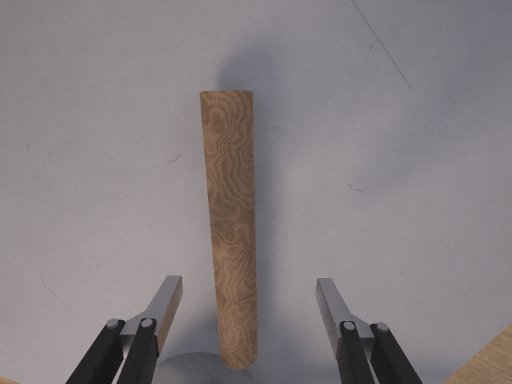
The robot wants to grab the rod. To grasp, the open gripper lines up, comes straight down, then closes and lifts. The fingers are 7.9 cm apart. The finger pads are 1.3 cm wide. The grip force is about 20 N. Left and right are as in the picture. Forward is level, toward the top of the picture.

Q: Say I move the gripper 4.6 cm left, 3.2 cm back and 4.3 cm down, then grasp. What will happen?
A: A finger hits the rod on the way in.

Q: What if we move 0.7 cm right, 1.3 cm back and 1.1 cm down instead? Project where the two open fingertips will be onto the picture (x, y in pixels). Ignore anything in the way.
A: (198, 290) and (320, 292)
